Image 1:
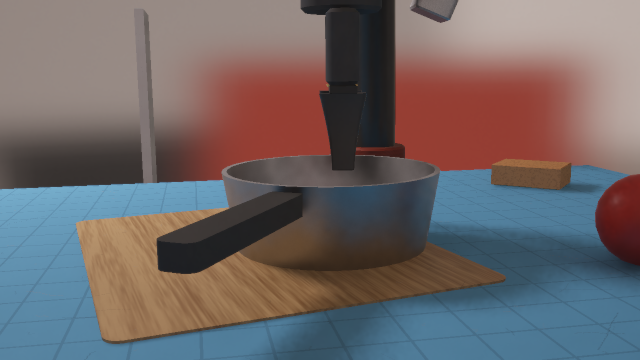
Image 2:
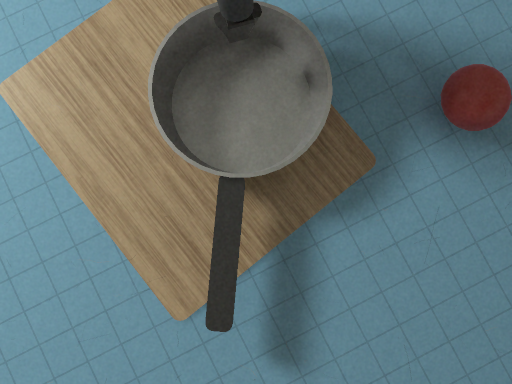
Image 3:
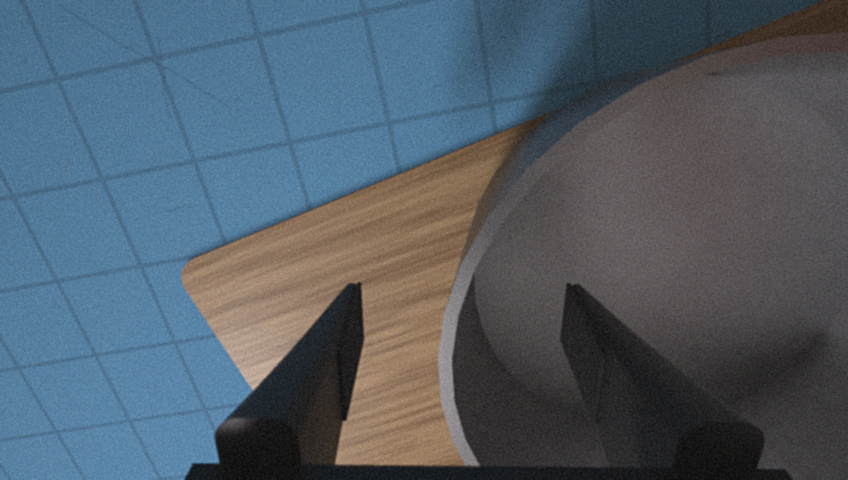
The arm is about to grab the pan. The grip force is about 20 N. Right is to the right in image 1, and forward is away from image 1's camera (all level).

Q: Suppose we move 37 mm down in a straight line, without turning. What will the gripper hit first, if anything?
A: Nothing
